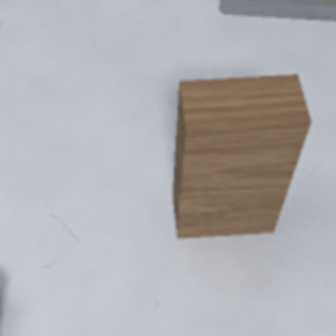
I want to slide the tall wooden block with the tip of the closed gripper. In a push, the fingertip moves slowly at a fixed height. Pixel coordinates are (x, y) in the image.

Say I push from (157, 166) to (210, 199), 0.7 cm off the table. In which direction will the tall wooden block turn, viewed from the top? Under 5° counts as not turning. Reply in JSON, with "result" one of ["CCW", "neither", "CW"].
{"result": "CCW"}
